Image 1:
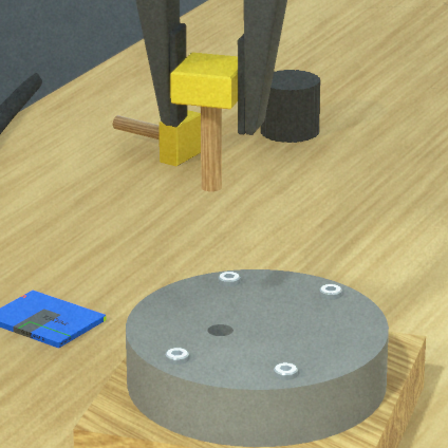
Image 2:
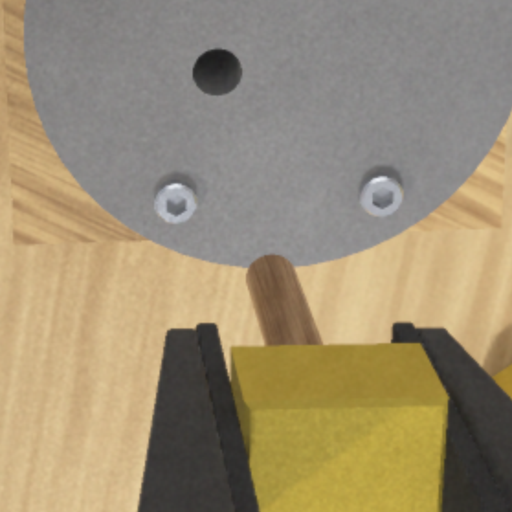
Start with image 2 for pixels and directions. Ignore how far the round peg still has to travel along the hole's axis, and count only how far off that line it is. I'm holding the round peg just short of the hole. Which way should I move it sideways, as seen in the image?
Right.
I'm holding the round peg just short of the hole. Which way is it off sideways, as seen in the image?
Left.
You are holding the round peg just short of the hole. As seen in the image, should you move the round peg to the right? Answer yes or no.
Yes
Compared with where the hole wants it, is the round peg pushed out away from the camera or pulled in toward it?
Pushed out
